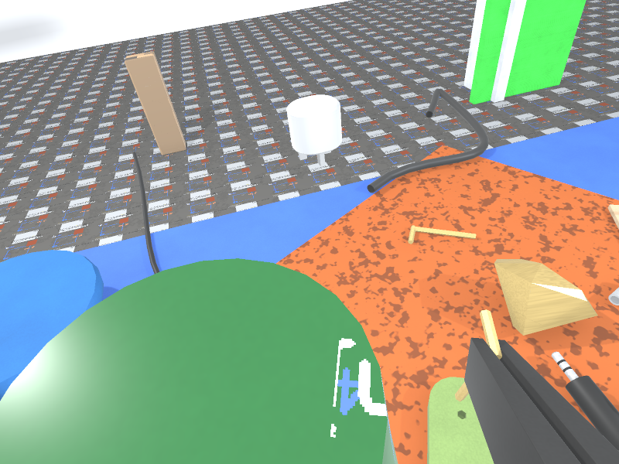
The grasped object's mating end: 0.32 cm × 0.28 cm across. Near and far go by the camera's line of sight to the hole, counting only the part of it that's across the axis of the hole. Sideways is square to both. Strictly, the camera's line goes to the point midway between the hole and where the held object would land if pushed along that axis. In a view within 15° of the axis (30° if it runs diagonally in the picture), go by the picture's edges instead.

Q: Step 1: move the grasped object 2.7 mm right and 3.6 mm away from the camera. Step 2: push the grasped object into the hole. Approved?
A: No. Tilt the grasped object's upper end 8° left and 3° away from the camera, pivoting on its tip. Twist it 8° clockwise, as seen from its upper end. Then make that move, and guide it straight in.
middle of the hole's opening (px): [461, 414]
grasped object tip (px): [459, 397]
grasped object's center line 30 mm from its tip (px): [486, 362]
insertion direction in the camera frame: [0.11, 0.76, 0.64]
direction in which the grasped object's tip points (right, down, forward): [0.01, 0.67, 0.74]
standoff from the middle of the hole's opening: 18.3 mm
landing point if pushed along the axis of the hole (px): [452, 419]
